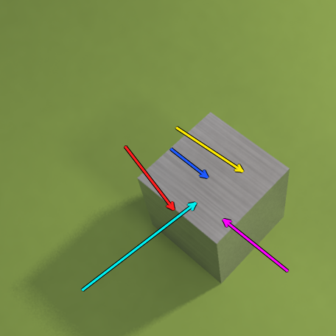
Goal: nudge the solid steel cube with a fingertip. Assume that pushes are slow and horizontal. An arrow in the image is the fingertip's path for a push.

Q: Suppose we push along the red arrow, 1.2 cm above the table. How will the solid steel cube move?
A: It slides, and turns counterclockwise by about 20° (seen from above).
